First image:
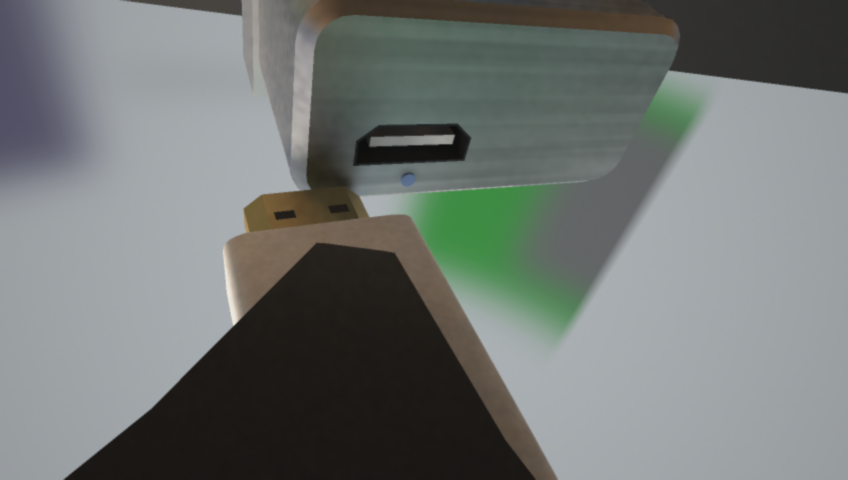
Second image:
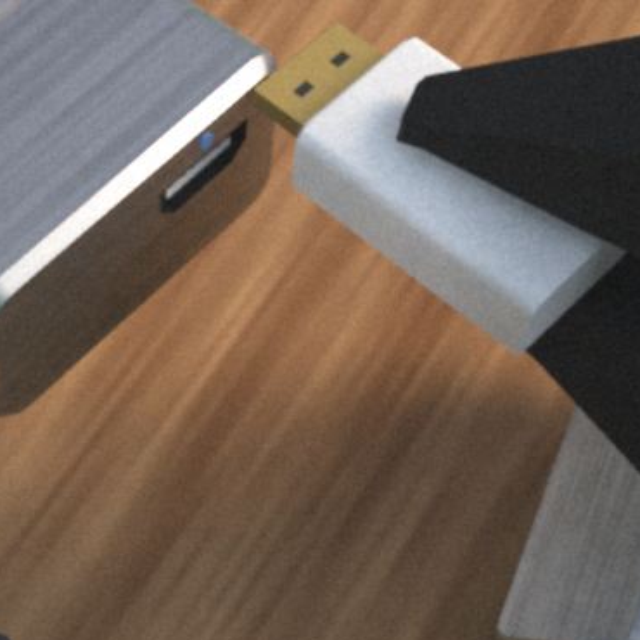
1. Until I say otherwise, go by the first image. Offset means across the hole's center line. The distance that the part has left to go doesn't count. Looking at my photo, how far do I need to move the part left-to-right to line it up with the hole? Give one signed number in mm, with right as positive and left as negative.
+15.5 mm

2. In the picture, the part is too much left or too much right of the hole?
Too much left

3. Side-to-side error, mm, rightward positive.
-15.5 mm

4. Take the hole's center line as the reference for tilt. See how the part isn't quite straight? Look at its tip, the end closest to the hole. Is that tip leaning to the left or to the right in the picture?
Left

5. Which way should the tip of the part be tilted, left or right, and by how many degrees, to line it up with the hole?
Right, 2 degrees

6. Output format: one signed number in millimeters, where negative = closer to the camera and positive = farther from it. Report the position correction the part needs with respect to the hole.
-0.7

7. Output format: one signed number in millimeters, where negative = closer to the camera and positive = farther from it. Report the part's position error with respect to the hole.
0.7

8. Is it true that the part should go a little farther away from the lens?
No
